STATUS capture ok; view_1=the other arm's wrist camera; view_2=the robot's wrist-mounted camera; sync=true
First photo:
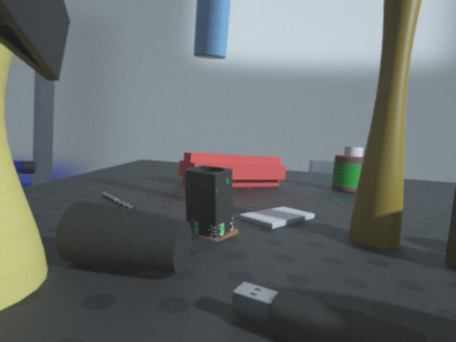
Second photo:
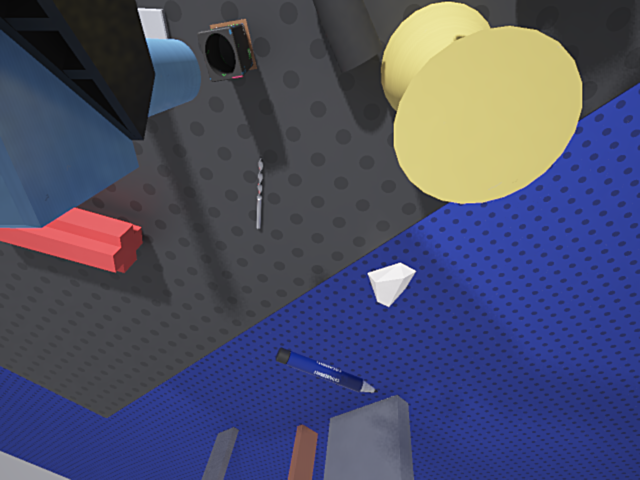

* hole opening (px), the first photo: [208, 169]
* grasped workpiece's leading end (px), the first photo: [209, 57]
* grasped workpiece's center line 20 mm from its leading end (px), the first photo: [212, 14]
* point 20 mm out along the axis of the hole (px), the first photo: [208, 132]
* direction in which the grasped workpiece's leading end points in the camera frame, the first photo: [-0.09, 0.96, 0.25]
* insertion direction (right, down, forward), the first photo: [0.00, 0.98, 0.21]
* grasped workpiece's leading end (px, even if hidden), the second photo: [180, 71]
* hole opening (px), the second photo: [220, 55]
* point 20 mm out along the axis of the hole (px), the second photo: [210, 61]
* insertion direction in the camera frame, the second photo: [-0.01, -0.57, 0.82]
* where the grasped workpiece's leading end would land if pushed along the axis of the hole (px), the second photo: [219, 51]
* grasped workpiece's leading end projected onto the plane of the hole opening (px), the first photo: [211, 169]

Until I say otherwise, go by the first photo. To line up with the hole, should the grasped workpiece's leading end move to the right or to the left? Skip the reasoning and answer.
left

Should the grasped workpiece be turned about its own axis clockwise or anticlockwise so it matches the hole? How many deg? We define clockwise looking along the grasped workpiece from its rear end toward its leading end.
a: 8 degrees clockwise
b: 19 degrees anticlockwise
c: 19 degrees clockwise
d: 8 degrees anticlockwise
d

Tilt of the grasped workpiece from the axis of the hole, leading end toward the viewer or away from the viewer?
away

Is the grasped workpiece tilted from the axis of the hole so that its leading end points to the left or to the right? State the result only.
left

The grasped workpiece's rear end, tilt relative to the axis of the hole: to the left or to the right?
right

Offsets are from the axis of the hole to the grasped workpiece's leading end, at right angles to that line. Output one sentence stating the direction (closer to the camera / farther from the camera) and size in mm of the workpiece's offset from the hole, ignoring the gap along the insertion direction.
The workpiece is 1.2 mm closer to the camera.

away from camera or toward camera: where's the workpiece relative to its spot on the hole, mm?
toward camera, 1.2 mm

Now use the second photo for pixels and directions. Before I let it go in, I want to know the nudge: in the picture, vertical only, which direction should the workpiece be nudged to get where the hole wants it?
Down

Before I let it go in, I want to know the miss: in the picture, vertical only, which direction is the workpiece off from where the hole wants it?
Up
